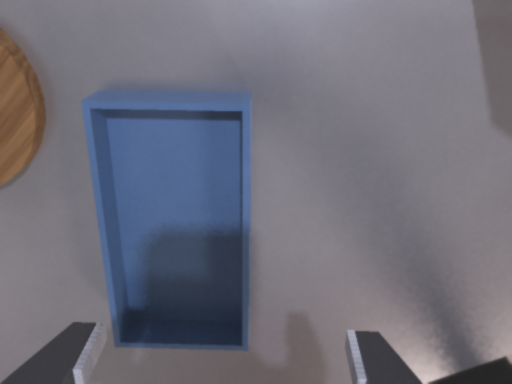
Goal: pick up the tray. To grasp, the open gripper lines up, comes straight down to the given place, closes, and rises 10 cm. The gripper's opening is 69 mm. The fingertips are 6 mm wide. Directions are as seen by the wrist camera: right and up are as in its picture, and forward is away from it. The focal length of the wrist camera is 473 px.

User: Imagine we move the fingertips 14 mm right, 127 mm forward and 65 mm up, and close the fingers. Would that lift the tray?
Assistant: Yes

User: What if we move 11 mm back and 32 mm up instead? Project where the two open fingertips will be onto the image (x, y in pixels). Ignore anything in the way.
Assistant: (93, 220) and (353, 227)

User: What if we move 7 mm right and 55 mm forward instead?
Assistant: (165, 290) and (335, 295)
